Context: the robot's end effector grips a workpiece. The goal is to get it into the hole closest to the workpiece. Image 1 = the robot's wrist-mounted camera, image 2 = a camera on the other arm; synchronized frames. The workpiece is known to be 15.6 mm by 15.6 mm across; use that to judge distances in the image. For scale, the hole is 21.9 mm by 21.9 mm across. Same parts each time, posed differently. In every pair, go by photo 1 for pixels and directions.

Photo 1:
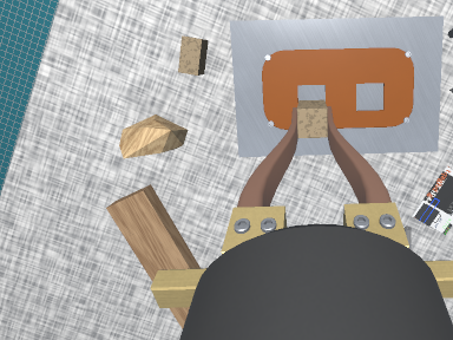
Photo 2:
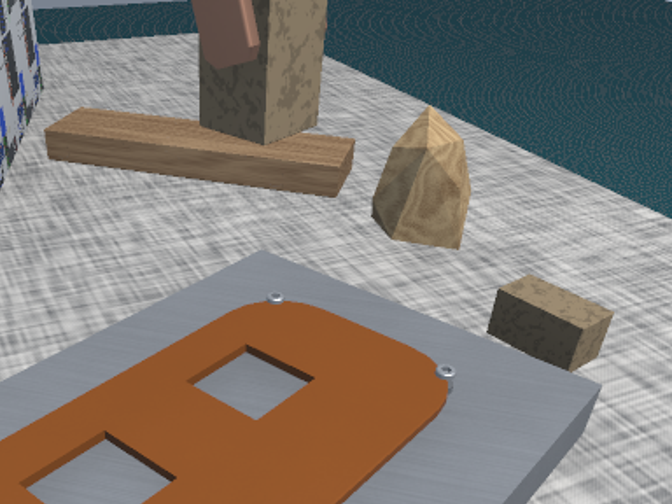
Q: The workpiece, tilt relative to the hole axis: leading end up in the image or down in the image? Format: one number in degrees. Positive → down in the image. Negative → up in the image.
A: 0
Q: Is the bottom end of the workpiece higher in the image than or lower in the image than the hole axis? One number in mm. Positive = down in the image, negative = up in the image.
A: 0.0
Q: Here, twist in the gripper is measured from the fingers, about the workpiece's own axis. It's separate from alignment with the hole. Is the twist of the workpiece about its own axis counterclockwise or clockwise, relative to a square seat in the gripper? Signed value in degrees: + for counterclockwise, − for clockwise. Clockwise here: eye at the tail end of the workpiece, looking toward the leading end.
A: 0
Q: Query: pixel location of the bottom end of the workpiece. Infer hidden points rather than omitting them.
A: (312, 112)
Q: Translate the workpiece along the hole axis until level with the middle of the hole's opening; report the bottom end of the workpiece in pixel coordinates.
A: (311, 98)
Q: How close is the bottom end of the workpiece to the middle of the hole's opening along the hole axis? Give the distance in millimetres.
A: 58.1 mm

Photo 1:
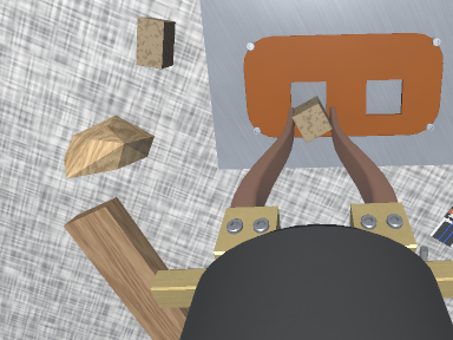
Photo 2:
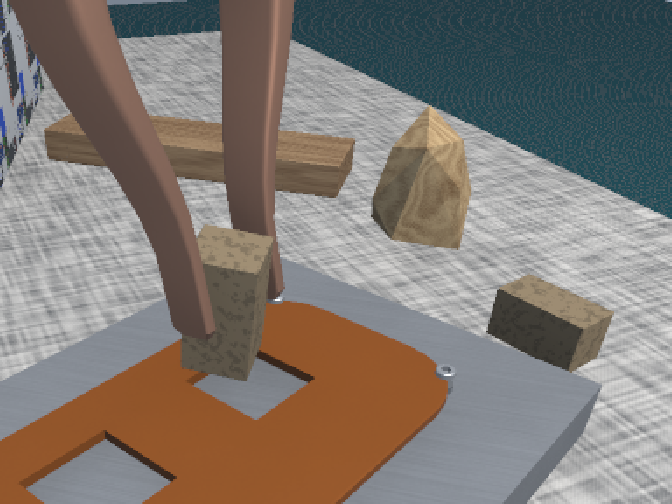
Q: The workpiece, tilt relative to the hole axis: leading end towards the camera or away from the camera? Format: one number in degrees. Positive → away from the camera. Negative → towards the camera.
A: 6
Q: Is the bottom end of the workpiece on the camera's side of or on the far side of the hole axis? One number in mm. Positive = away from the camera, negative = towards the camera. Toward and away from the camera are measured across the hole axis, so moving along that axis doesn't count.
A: 7.1
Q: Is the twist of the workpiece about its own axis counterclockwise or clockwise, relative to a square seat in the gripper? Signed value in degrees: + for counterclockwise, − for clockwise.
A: 27
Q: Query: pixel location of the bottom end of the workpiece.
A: (312, 112)
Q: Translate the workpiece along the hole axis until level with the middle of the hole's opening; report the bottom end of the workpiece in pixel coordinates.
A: (312, 110)
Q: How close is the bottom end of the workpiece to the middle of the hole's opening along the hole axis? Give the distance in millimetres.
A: 4.5 mm

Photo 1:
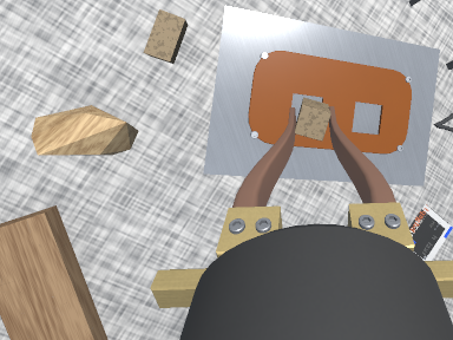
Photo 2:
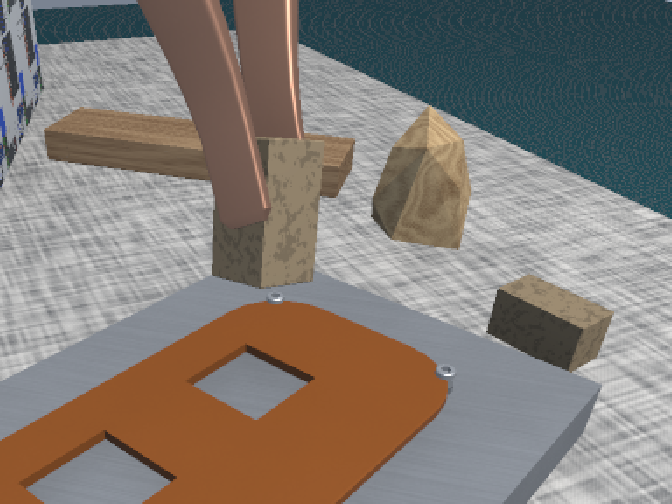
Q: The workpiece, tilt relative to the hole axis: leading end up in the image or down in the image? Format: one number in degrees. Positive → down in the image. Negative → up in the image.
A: -8
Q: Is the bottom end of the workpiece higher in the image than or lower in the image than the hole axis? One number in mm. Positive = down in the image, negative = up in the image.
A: -0.3
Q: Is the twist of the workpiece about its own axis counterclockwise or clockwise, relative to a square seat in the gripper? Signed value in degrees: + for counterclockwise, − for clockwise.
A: -18
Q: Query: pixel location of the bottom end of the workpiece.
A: (312, 112)
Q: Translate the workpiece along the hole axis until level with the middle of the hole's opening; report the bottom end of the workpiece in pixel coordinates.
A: (302, 110)
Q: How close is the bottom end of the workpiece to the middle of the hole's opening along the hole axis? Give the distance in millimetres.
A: 25.2 mm

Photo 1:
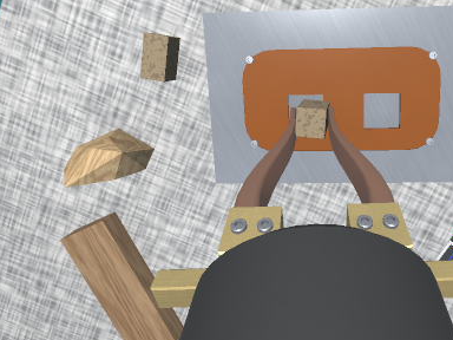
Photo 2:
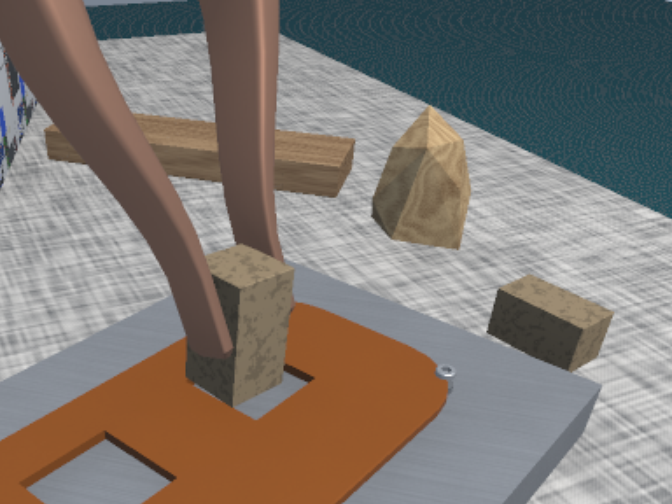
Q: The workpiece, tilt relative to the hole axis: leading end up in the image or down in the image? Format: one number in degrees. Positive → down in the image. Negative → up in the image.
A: 0
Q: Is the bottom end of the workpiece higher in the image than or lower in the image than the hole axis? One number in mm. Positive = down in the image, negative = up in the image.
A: -0.3
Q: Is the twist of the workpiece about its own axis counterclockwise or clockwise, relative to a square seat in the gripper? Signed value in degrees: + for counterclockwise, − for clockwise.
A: -5
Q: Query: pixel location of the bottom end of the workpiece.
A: (316, 112)
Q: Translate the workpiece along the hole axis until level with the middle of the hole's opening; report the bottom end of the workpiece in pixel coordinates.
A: (316, 111)
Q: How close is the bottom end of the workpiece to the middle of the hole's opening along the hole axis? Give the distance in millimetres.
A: 3.0 mm

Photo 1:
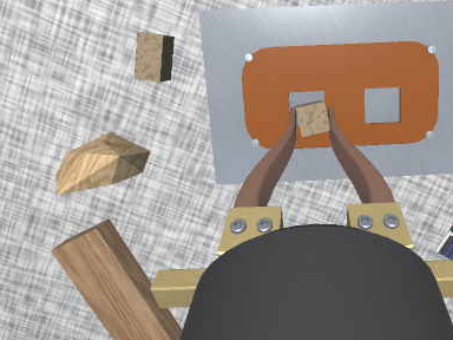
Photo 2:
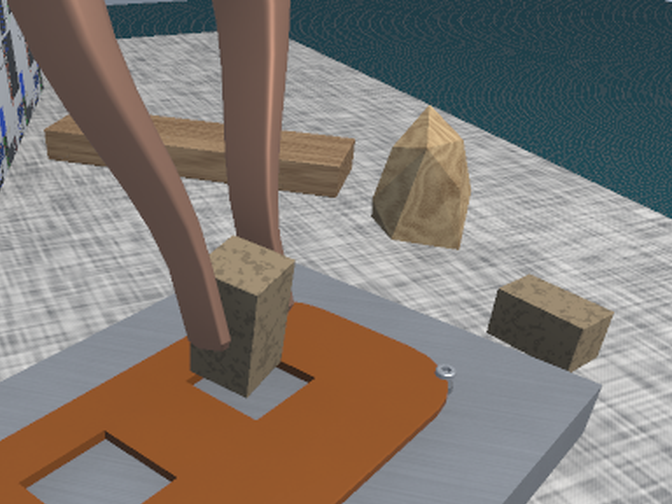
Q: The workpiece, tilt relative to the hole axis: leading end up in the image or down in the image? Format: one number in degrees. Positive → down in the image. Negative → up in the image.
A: 7
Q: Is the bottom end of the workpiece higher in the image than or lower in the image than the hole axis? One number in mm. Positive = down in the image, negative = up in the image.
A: 3.3
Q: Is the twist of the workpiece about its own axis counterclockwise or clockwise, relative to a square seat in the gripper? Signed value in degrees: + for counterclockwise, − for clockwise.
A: 11
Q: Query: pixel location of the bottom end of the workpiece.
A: (310, 115)
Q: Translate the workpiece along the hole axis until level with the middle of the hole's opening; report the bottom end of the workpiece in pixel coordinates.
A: (310, 114)
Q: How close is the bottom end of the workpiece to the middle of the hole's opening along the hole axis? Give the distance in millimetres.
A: 2.9 mm

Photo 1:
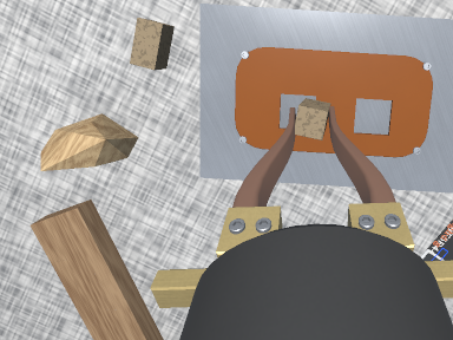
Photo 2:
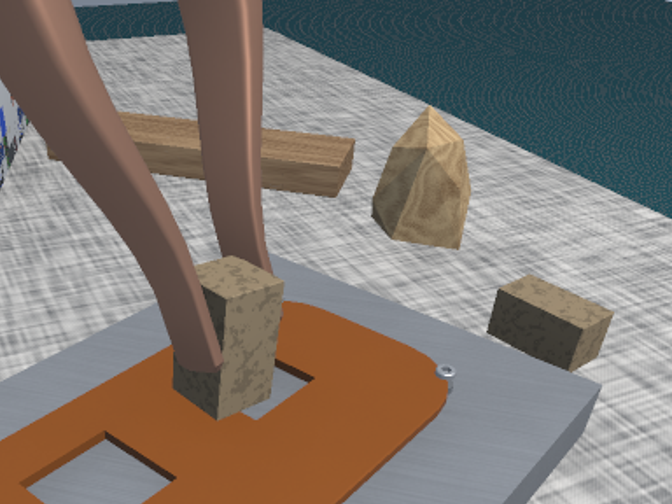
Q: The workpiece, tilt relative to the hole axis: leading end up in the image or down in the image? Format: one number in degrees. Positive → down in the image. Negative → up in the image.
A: 0
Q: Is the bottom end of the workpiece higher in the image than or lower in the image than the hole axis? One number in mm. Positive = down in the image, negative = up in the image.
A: -0.2
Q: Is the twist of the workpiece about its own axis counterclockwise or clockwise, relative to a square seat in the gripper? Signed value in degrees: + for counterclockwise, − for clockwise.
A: -12
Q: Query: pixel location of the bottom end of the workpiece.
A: (316, 113)
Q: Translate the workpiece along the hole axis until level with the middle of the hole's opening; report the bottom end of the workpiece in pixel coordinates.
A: (316, 112)
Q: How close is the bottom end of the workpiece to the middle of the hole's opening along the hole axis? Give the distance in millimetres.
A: 2.4 mm
